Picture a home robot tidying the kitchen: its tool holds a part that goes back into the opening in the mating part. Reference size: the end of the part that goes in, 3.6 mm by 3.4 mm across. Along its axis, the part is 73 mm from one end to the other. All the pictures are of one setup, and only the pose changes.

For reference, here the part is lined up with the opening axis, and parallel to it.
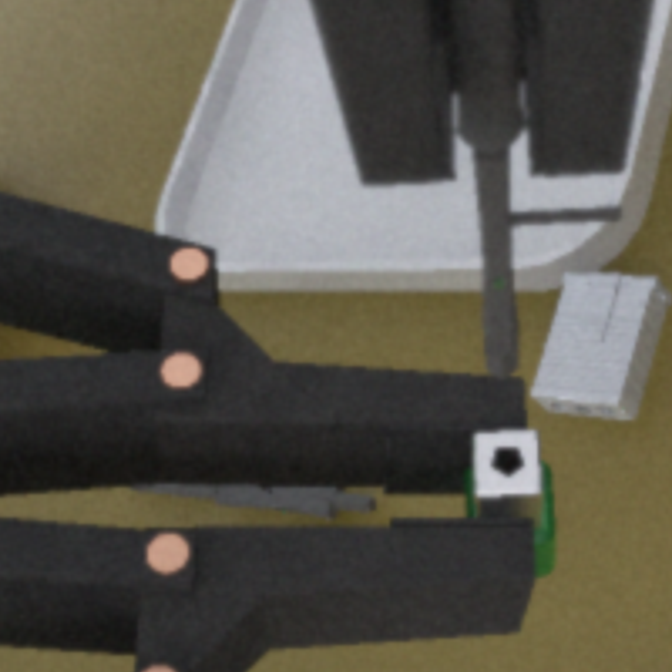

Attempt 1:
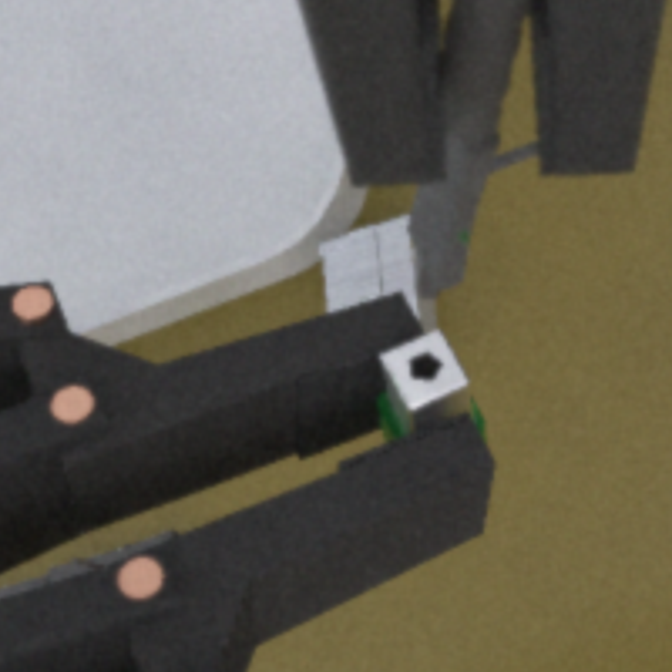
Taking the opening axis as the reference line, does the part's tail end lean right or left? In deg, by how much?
right, 6.6°
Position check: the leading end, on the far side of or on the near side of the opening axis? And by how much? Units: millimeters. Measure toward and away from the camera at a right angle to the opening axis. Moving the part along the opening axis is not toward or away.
far side, 0.2 mm
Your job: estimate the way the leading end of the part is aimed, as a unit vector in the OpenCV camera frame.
[-0.10, 0.40, 0.91]
